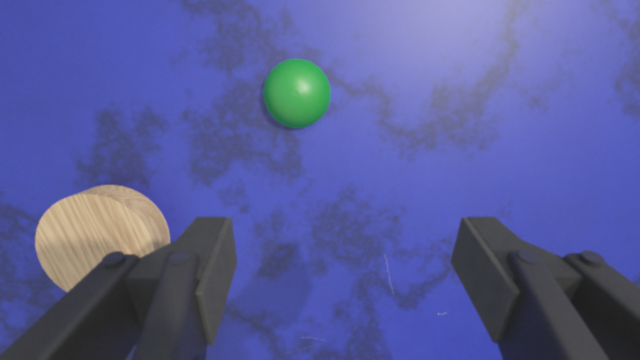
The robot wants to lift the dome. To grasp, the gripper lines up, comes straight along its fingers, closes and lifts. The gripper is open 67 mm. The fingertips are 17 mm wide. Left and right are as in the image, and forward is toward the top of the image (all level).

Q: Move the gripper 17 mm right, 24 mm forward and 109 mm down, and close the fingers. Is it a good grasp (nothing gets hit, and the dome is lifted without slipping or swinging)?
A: No.

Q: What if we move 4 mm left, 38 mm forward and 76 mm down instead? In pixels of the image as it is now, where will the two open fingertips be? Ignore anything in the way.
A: (258, 107) and (392, 108)

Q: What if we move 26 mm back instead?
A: (239, 316) and (447, 315)

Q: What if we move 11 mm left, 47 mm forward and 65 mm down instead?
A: (237, 87) and (383, 89)

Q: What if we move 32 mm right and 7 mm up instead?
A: (341, 248) and (573, 247)
